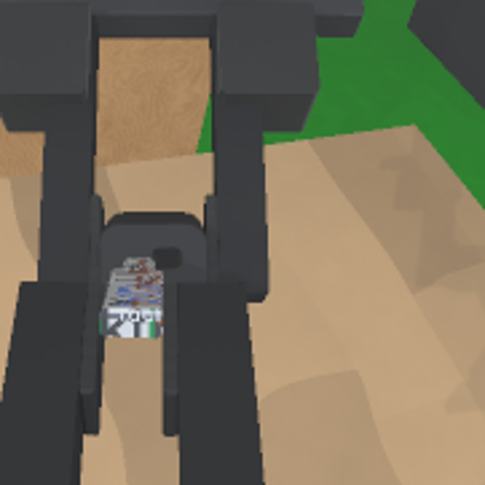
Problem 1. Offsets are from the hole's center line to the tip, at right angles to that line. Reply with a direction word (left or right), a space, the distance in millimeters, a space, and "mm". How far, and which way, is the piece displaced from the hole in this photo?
left 5 mm

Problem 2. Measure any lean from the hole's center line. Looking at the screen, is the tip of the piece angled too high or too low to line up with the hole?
Too high

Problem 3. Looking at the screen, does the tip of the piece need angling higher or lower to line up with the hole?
Lower

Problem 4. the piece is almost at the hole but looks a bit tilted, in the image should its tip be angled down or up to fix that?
its tip should be angled down.
